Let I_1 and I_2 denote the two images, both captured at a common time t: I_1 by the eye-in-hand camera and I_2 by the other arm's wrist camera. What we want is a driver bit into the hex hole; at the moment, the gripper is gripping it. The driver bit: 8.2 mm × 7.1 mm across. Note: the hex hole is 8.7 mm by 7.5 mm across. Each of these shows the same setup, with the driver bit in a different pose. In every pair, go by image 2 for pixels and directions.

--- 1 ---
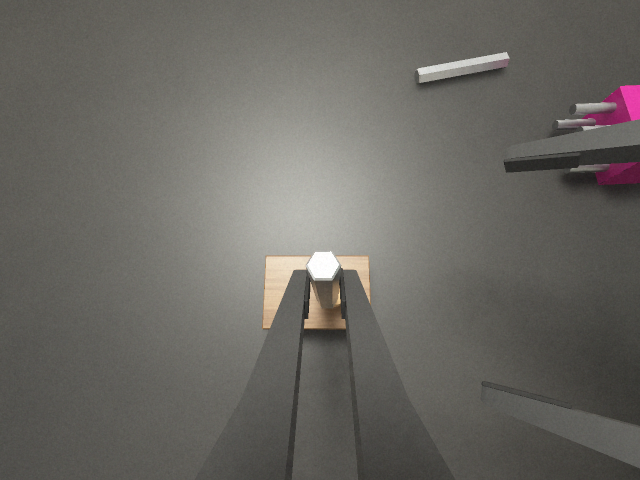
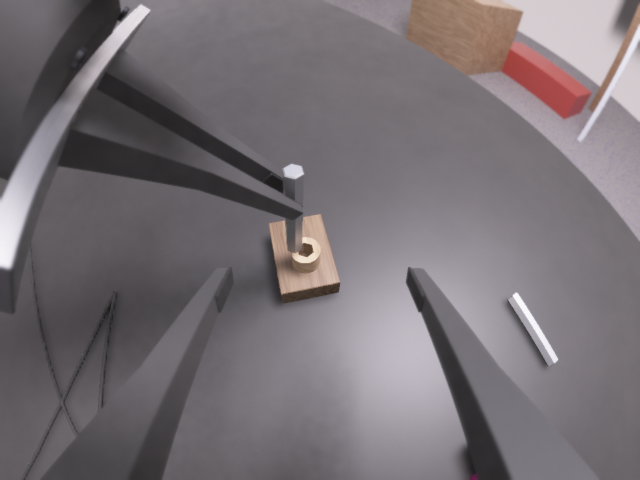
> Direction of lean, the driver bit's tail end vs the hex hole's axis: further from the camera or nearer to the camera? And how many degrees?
2 deg further
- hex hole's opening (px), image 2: (305, 249)
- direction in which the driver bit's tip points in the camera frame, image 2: [-0.06, 0.56, 0.83]

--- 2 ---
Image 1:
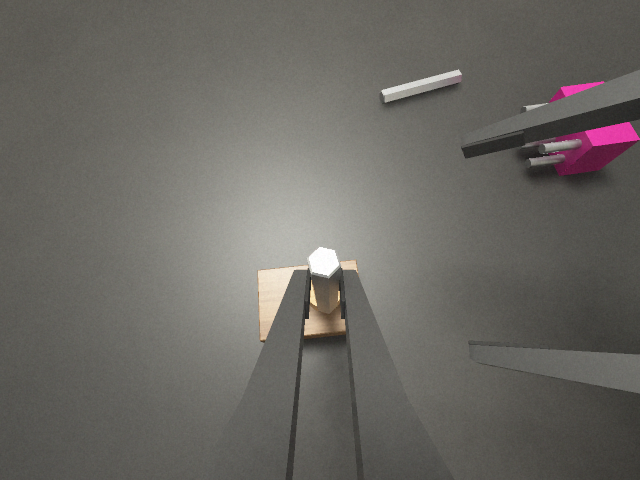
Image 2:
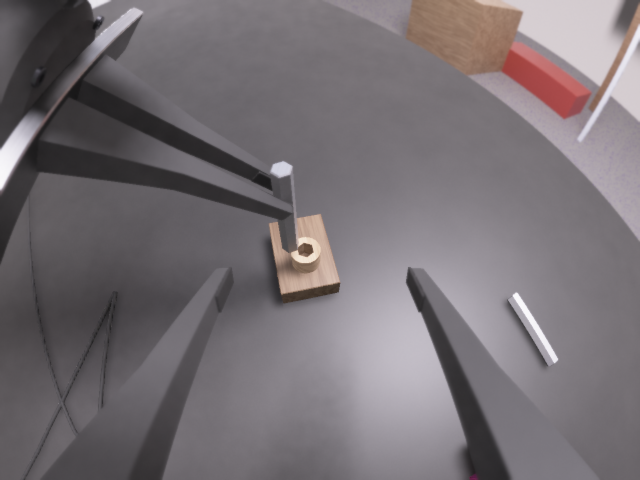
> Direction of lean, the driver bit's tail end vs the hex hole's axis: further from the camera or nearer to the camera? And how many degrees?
1 deg further
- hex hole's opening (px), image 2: (305, 249)
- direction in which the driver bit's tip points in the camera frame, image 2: [-0.01, 0.54, 0.84]

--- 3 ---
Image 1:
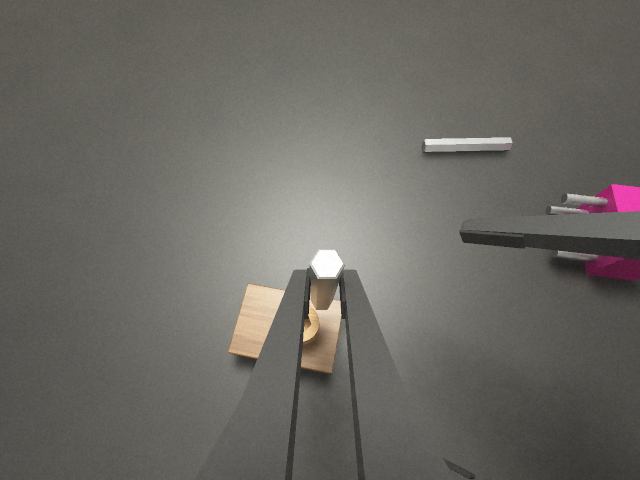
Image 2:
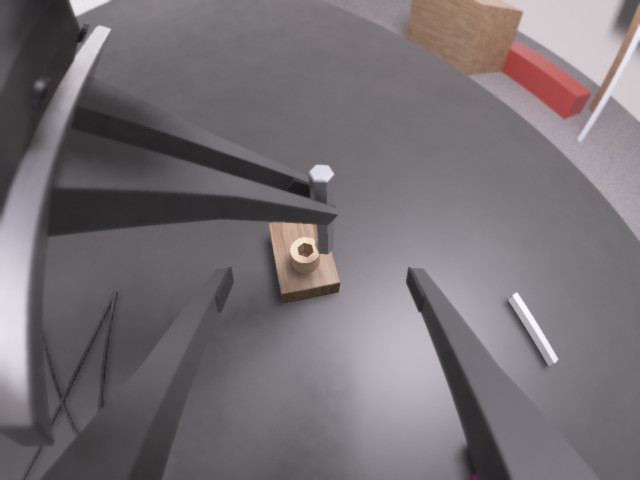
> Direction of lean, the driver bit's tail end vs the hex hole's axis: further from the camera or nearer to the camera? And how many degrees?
3 deg nearer
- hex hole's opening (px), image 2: (305, 249)
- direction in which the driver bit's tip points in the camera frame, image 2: [0.03, 0.48, 0.88]
